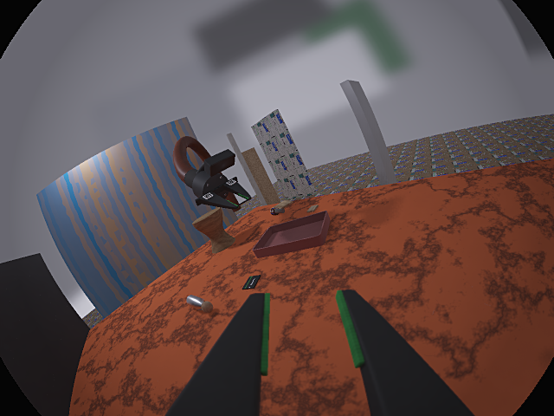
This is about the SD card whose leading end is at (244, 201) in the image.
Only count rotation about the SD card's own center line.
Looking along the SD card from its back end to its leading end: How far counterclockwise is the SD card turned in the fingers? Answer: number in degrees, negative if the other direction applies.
4.0
